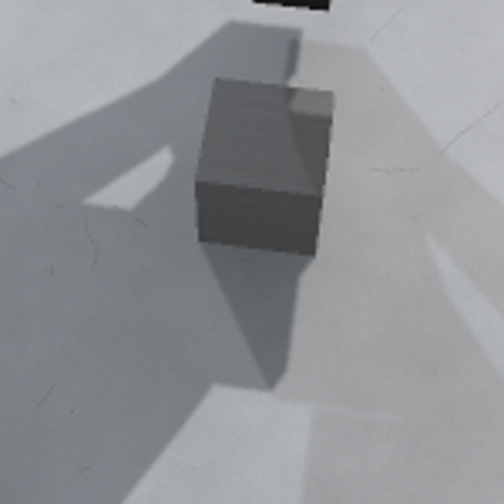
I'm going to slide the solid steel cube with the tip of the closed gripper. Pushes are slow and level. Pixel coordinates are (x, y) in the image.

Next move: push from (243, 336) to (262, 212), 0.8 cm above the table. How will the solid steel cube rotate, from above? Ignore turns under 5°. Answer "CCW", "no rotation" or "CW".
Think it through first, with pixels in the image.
In the image, it goes mostly up.
The center of mass is at (265, 167). Projected to the push's height, it's at (265, 179).
The push's line passes through the center of mass.
Pushing up, through the center of mass, slides it with almost no turn.
Answer: no rotation
